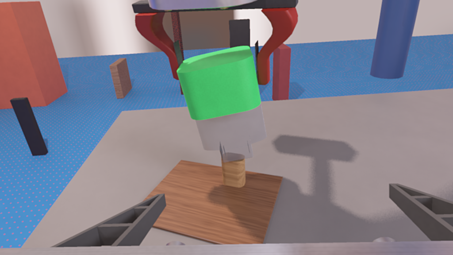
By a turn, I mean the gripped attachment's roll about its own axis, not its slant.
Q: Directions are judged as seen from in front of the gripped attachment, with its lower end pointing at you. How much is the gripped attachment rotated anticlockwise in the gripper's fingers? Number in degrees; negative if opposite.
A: -21

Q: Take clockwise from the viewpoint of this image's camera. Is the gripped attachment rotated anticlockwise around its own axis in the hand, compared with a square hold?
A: yes
